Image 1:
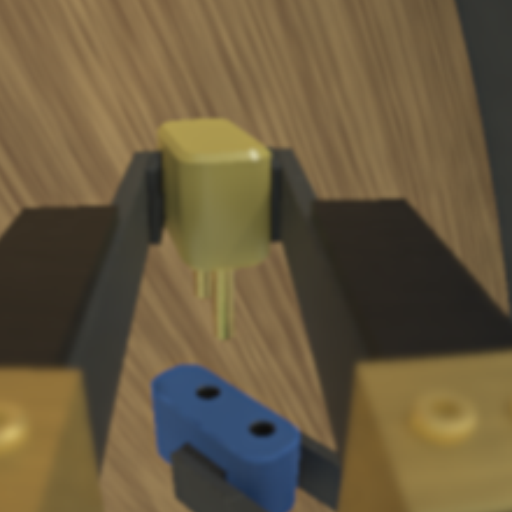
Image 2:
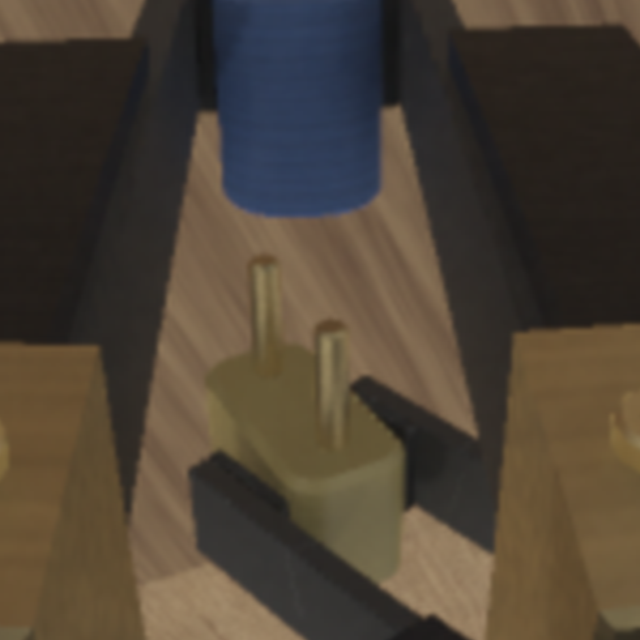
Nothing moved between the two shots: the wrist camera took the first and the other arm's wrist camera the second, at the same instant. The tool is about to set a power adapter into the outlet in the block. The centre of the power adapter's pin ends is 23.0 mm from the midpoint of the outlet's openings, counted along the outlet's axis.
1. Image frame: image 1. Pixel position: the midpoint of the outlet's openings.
(233, 409)
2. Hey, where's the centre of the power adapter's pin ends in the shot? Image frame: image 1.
(213, 315)
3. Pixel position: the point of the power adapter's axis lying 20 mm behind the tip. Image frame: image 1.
(211, 231)
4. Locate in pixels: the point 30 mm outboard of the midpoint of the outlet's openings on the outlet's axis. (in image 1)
(232, 297)
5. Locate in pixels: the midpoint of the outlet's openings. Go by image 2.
(289, 147)
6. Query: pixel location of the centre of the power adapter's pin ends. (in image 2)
(295, 291)
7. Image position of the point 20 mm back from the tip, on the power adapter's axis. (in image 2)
(299, 415)
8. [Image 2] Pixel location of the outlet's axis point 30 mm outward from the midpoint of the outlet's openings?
(297, 365)
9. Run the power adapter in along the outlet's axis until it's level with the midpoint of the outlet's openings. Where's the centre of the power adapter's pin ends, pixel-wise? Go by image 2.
(289, 125)
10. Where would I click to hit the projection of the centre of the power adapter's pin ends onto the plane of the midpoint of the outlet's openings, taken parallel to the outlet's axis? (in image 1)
(215, 397)
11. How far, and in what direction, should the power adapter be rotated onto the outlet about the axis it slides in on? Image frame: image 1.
26 degrees counterclockwise
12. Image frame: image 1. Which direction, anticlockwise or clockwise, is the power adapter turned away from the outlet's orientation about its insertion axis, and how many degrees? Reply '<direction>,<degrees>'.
clockwise,26
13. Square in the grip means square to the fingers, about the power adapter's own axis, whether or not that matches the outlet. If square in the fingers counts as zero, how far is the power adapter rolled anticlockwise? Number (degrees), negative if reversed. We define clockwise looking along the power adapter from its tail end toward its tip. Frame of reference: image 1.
+14
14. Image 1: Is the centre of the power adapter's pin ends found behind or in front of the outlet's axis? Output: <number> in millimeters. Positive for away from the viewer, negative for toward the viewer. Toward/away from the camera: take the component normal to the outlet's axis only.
+5.0
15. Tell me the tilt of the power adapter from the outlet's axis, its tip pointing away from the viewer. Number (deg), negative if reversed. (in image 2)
0
